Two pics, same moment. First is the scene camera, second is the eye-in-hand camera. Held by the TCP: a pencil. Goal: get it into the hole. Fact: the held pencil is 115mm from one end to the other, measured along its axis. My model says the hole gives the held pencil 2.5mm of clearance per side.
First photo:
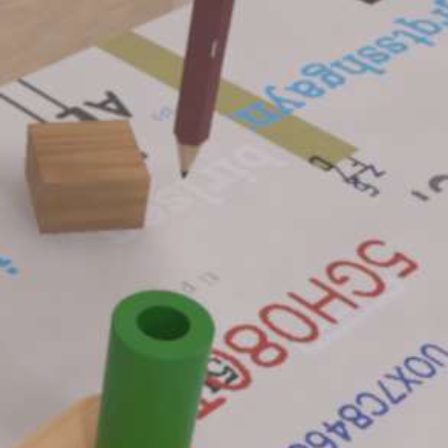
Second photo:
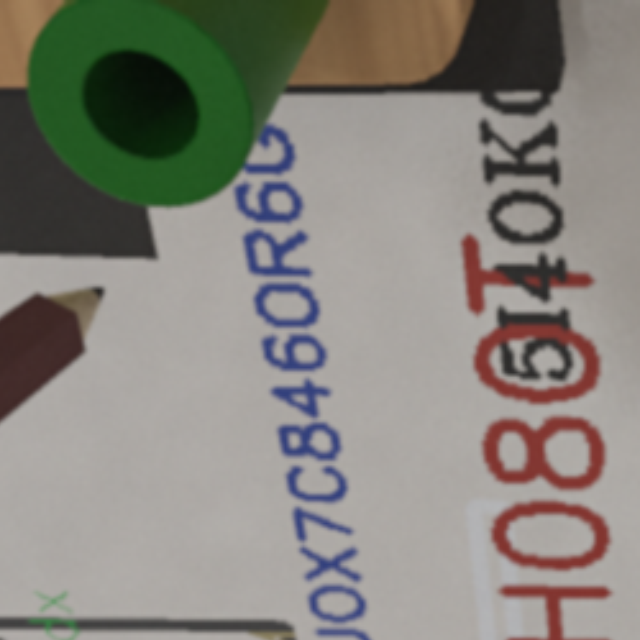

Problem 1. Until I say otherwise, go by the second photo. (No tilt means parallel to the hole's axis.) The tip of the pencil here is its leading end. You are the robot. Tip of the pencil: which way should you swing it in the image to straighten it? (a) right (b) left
b
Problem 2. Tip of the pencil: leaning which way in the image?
Right
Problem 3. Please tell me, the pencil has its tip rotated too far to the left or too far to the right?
Too far to the right.
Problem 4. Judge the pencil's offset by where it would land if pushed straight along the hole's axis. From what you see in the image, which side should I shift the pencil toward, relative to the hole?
The left
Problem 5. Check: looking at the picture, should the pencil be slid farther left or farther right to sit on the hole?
Farther left
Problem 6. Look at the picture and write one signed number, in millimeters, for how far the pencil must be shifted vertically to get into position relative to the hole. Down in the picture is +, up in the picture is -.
-4.7 mm
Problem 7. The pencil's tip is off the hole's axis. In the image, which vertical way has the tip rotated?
Down
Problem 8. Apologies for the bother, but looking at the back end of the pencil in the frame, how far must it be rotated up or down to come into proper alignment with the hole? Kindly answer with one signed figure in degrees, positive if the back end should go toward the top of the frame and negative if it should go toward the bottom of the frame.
-8°
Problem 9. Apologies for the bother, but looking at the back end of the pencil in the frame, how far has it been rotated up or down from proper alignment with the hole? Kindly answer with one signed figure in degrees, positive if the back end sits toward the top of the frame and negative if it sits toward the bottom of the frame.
+8°
